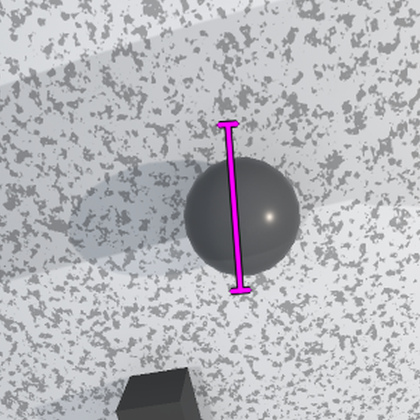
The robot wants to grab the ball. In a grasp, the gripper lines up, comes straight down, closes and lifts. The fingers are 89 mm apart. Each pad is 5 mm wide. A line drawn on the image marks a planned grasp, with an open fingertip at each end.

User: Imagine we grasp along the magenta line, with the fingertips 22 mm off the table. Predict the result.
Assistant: It's held firmly, and lifts cleanly.
